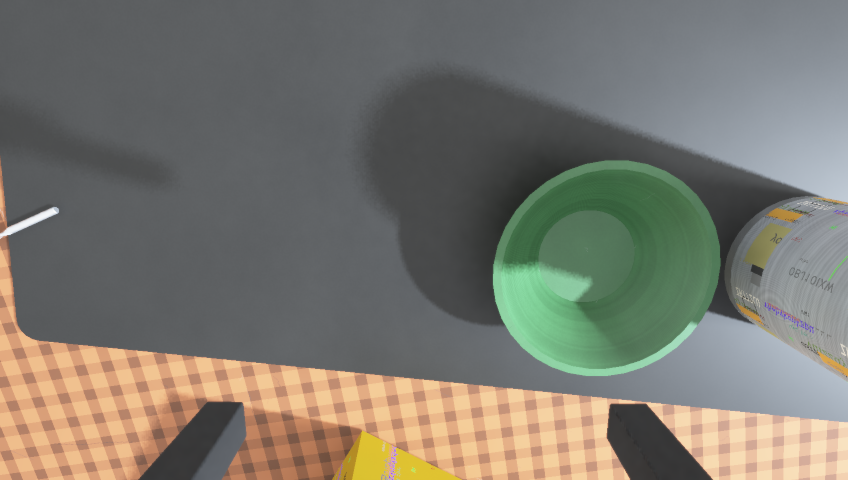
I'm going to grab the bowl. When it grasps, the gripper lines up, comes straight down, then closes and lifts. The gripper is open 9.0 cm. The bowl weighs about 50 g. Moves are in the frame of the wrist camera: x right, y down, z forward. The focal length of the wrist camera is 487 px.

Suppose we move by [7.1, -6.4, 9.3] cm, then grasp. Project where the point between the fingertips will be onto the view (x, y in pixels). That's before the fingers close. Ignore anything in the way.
[585, 196]

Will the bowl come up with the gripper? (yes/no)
no
